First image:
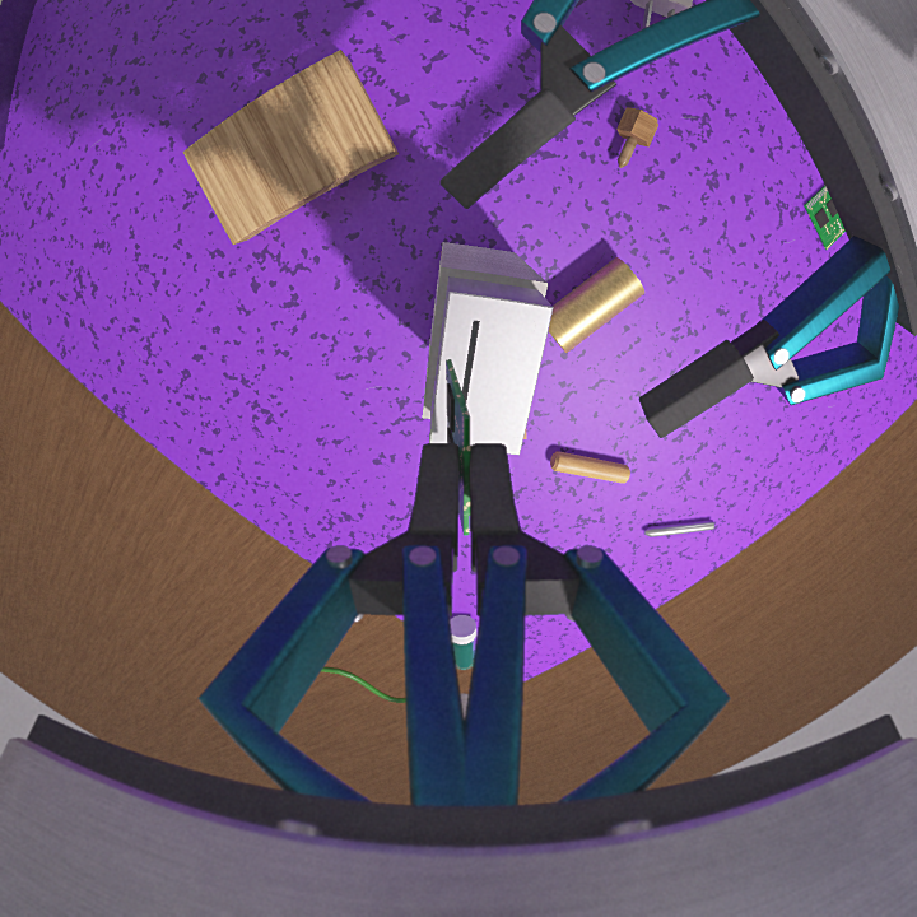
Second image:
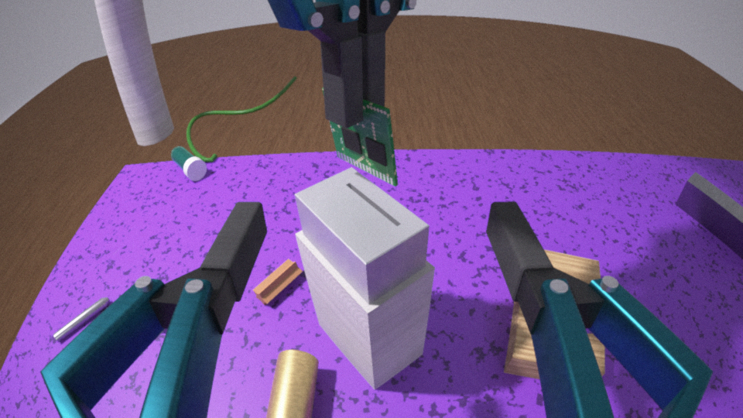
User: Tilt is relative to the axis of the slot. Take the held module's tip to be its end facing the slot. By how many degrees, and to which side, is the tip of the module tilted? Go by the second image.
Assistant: 5° to the right
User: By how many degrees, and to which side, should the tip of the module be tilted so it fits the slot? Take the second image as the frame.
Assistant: 5° to the left
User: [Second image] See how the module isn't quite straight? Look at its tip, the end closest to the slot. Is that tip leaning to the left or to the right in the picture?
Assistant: Right
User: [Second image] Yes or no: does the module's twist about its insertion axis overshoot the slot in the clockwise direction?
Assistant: No
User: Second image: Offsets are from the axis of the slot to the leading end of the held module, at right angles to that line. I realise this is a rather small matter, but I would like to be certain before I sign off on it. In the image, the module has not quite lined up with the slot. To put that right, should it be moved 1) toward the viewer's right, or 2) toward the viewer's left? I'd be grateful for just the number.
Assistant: 1
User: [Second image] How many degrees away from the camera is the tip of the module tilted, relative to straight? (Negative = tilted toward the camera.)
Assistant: 4°
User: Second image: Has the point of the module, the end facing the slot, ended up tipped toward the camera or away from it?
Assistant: Away from it
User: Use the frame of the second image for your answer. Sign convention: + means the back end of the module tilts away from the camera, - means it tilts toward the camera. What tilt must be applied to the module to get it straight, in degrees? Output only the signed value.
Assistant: +4
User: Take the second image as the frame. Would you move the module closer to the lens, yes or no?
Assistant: Yes
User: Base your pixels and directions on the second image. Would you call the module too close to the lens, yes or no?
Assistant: No
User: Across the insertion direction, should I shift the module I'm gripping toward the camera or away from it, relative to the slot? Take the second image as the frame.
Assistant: I should shift it toward the camera.
